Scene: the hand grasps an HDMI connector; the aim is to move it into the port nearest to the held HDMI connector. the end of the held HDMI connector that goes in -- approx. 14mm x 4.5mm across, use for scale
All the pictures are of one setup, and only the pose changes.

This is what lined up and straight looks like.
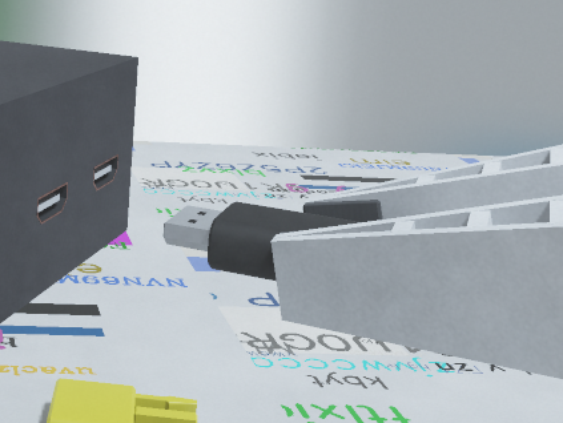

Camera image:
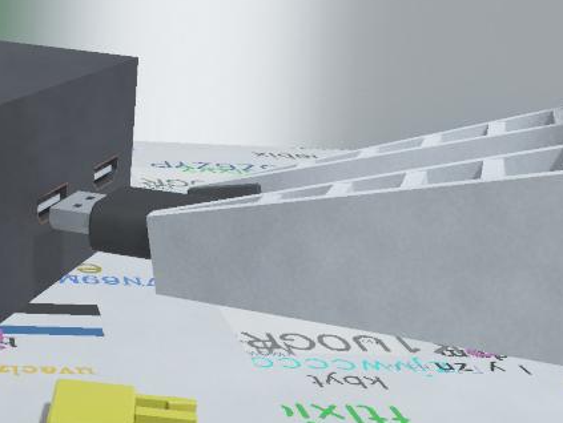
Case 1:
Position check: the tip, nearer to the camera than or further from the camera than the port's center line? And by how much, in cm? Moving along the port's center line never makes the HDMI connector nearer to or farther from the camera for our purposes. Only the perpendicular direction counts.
Nearer, 0.28 cm

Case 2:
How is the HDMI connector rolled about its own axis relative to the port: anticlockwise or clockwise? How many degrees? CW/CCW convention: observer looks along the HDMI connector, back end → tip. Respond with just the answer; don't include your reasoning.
Anticlockwise, 1°

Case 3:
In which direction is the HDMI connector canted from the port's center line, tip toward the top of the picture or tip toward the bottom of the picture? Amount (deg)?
Down, 2°

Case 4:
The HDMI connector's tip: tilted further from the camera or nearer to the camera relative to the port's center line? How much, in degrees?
Further, 1°

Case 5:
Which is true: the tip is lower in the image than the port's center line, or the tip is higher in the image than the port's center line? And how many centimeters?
Lower, 0.09 cm

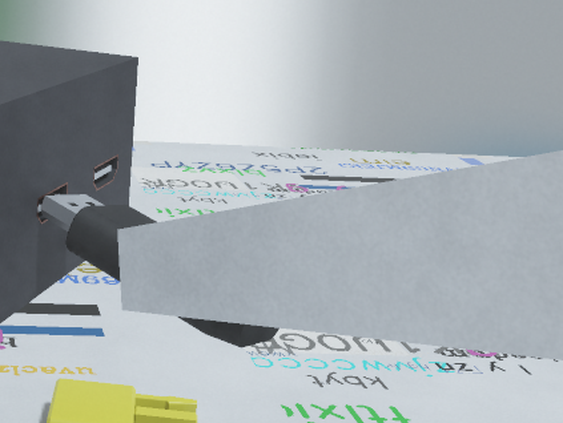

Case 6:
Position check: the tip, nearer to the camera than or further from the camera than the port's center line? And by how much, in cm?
Further, 0.01 cm

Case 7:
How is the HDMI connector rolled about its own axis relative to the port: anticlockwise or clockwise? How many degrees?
Clockwise, 8°

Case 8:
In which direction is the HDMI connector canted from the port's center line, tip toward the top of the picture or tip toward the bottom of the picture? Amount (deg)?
Up, 17°

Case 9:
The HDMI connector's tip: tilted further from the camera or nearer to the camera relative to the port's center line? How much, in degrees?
Further, 11°

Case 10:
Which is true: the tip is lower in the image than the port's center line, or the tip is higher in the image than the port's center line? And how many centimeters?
Higher, 0.01 cm
